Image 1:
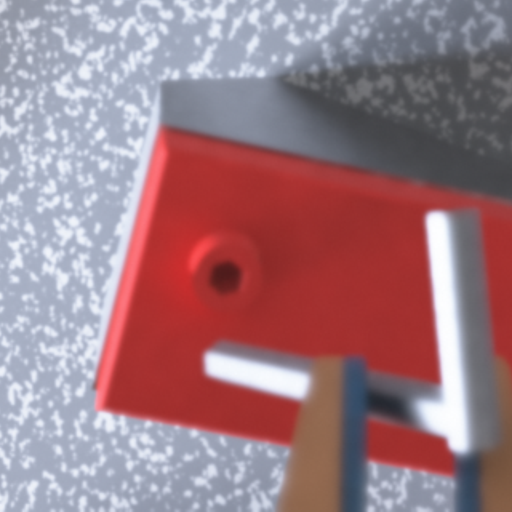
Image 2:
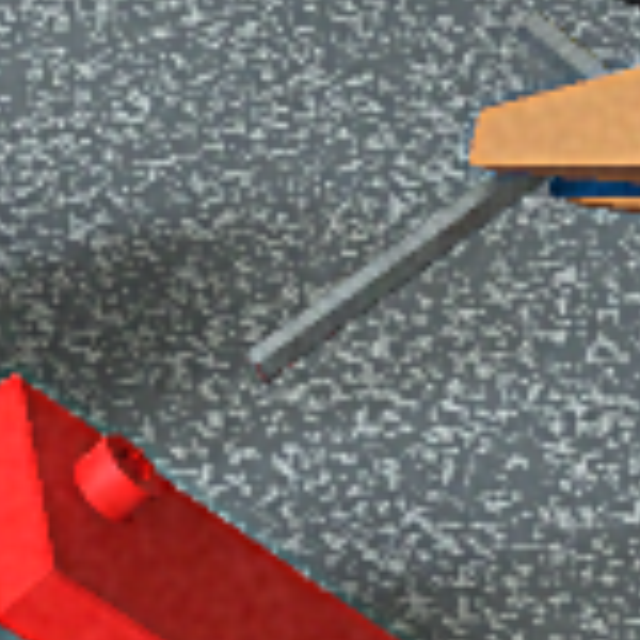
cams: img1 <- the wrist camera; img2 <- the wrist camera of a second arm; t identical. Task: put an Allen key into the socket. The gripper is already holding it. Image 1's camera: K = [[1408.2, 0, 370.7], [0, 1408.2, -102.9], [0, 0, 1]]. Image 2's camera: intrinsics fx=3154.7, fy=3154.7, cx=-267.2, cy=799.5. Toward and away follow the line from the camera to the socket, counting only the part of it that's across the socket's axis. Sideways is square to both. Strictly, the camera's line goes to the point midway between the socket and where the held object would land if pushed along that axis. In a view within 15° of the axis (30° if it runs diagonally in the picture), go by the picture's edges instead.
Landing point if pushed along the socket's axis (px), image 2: [133, 477]
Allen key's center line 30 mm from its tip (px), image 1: [425, 407]
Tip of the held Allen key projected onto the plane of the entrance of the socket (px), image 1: [216, 299]
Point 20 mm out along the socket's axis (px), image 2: [313, 304]
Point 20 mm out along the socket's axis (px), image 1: [236, 366]
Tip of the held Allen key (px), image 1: [220, 359]
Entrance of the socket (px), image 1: [227, 278]
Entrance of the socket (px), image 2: [134, 464]

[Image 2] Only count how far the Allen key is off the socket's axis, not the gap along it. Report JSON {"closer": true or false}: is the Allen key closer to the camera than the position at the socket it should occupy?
{"closer": true}

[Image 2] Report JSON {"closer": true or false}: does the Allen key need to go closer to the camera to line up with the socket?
{"closer": false}
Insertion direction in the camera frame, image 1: [-0.14, -0.08, 0.99]

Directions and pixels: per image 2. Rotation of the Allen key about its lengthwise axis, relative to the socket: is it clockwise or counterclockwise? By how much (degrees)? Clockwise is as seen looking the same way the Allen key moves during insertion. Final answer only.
Counterclockwise, 15 degrees
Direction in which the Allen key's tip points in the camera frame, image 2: [-0.81, 0.58, 0.05]

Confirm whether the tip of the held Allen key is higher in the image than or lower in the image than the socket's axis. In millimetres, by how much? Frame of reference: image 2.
Lower, 0.8 mm

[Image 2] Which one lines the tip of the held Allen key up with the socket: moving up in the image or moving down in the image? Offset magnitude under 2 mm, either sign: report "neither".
neither

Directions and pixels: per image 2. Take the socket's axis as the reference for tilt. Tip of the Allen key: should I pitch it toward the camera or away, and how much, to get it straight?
Away, 28°

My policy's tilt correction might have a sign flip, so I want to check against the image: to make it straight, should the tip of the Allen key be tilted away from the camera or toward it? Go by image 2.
The tip should be tilted away from the camera.
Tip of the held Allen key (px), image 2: [255, 369]
